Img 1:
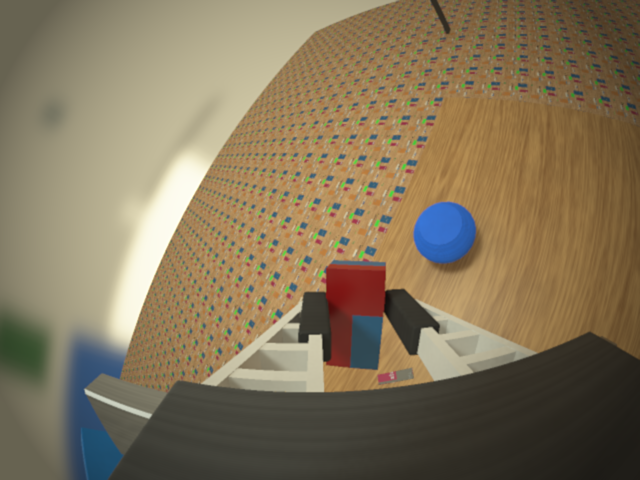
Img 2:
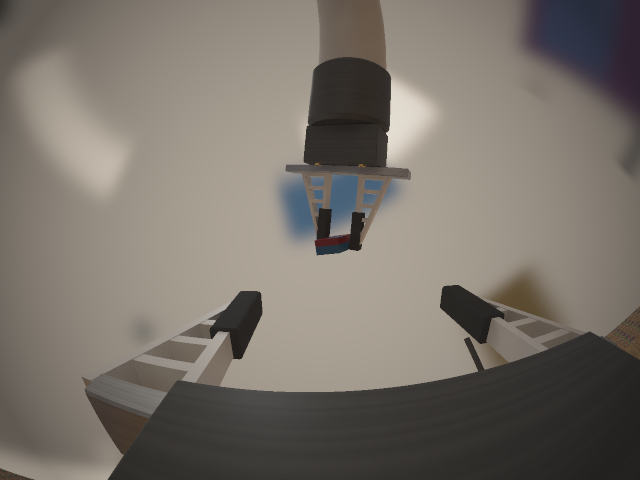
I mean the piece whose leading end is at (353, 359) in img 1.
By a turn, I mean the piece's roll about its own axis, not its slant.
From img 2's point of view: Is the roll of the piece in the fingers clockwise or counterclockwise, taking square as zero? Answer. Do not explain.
counterclockwise
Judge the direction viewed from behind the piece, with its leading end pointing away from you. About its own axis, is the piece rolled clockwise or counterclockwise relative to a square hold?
clockwise
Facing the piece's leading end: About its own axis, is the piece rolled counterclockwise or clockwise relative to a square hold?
counterclockwise
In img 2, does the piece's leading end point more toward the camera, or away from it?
toward
